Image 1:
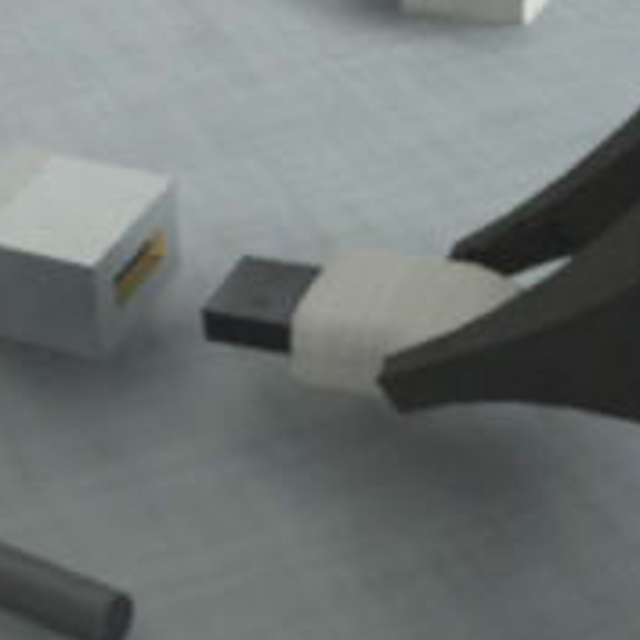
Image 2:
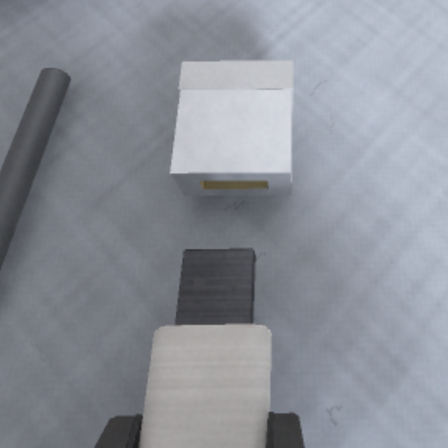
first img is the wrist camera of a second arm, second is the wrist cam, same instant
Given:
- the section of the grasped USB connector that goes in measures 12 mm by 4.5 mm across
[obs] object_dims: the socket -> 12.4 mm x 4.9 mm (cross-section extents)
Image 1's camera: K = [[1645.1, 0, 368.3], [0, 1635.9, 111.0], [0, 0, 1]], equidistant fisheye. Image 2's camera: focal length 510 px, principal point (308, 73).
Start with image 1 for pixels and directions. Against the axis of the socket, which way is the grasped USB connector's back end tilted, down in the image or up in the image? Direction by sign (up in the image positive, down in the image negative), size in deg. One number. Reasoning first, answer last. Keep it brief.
Tip at (224, 296)
20 mm back along its center line: (387, 323)
If it were straight, that would be at (387, 332)
The difference has a component of 8.7 px up in the image
At about 8.9 px/mm, that's 8.7 / 8.9 = 1.0 mm
Its back end leans asin(1.0 / 20) = 3° that way, so its tip points down in the image
So: 3
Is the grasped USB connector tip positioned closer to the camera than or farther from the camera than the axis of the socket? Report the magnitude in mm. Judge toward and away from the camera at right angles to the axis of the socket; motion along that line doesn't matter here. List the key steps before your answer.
Image 1: tip at (224, 296), socket at (139, 268)
Image 2: tip at (220, 252), socket at (234, 184)
Let g be the gap along the axis, d the offset away from image 1's camera, and s the offset downward in image 1
s ≈ 1.1 mm
In image 1 it looks 10.3 mm out along the axis: 0.91 g + 0.41 d = 10.3
In image 2 it looks -1.7 mm across the axis (right is positive): 0.87 d - 0.5 s = -1.7
Solving: g = 11.9 mm, d = -1.3 mm
So: closer, 1.3 mm
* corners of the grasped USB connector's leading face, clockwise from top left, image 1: (242, 253), (246, 284), (204, 341), (199, 309)
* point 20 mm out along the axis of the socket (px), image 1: (294, 302)
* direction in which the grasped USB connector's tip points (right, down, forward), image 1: [-0.94, -0.11, 0.33]
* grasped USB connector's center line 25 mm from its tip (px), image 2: (206, 427)
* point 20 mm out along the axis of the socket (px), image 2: (227, 303)
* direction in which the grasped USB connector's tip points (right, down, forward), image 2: [-0.02, -0.83, 0.55]
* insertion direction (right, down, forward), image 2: [-0.01, -0.86, 0.50]
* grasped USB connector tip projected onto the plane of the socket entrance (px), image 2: (225, 185)
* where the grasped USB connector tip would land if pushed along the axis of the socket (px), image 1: (132, 276)
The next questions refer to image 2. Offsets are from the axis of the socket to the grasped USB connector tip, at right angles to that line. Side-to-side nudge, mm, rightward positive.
1.7 mm
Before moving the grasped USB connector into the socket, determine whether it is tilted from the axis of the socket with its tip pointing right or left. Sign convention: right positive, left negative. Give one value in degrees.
0
